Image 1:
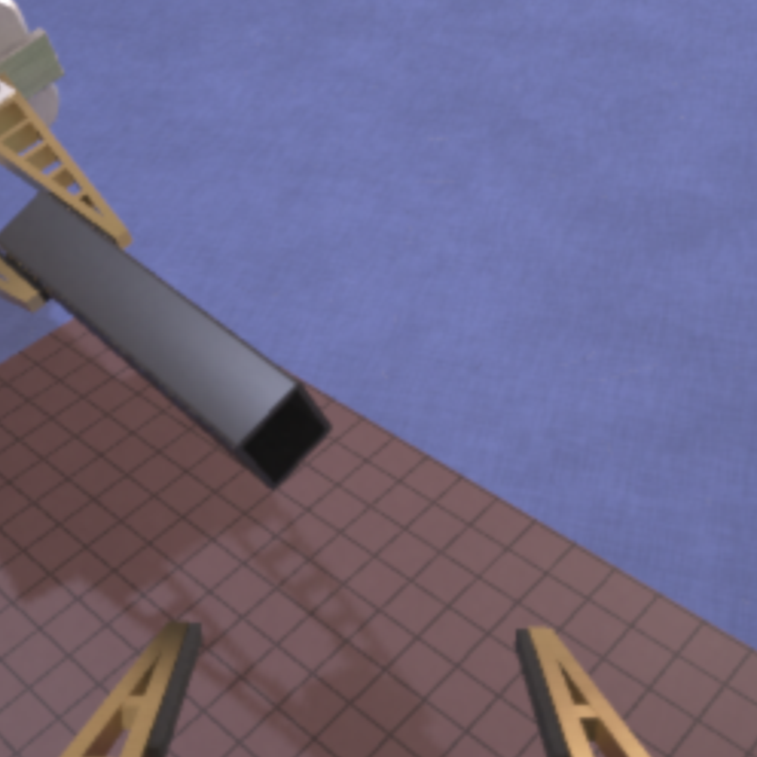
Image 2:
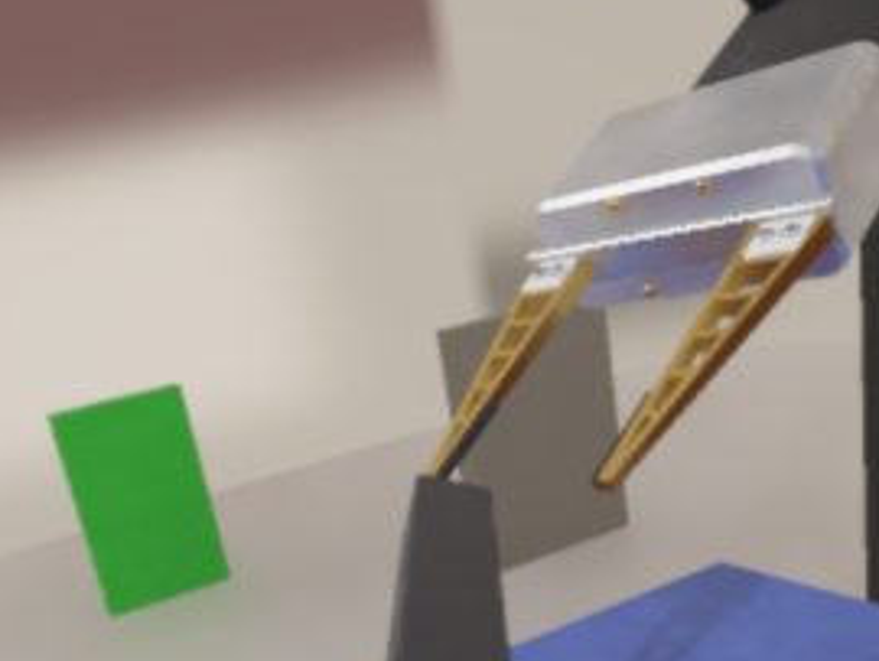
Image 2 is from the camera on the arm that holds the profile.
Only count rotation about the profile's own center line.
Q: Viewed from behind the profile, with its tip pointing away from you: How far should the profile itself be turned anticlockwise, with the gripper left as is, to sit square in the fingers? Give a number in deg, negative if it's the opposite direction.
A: 12
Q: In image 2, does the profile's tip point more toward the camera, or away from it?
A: away
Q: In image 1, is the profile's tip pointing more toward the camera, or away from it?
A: toward
